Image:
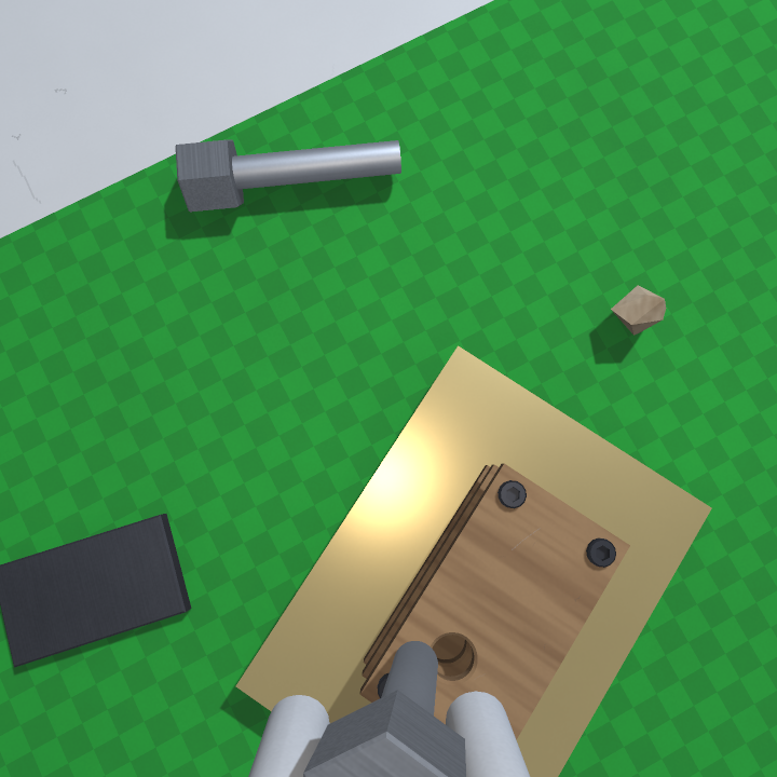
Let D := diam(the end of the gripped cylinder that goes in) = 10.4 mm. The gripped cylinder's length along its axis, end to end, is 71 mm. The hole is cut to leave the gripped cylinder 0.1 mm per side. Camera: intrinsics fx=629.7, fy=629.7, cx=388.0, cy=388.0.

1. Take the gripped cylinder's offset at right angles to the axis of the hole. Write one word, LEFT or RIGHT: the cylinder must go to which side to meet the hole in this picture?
RIGHT
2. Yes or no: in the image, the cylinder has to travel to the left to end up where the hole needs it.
No
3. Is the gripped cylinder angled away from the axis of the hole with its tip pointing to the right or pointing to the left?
right
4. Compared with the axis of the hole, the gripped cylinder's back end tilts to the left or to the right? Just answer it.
left
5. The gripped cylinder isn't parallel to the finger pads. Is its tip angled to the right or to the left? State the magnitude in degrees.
right, 6°
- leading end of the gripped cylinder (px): (415, 663)
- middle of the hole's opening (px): (452, 658)
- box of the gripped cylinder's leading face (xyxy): [393, 640, 437, 687]
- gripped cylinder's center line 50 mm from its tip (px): (396, 759)
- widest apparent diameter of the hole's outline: 46 px
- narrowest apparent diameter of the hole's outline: 44 px
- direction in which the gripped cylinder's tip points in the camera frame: [0.10, 0.13, 0.99]
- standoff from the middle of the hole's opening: 4 mm
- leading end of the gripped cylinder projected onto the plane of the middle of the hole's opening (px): (415, 659)
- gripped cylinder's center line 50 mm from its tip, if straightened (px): (431, 759)
